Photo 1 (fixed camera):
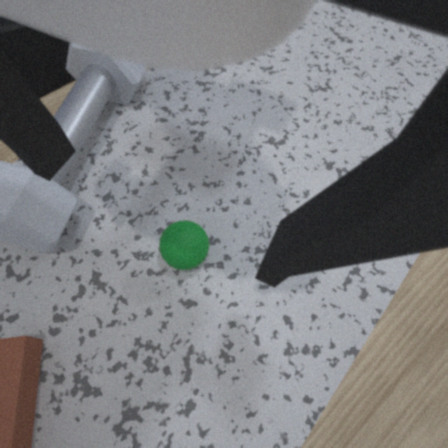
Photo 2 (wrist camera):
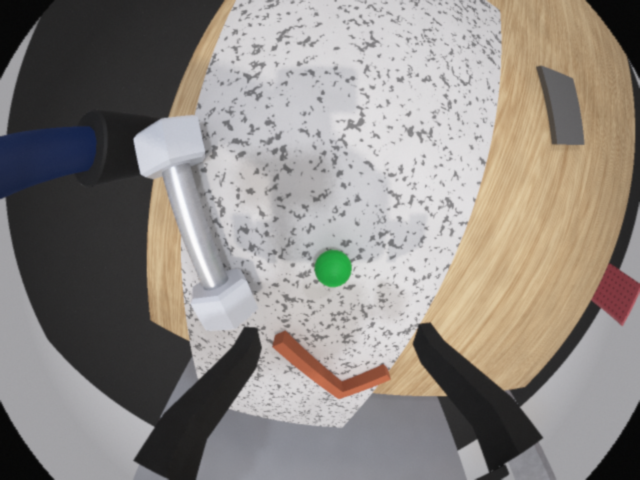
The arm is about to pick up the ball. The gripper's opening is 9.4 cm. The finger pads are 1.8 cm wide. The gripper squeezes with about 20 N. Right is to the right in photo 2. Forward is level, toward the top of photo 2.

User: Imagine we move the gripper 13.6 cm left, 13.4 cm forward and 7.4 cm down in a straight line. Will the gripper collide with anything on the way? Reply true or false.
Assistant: true
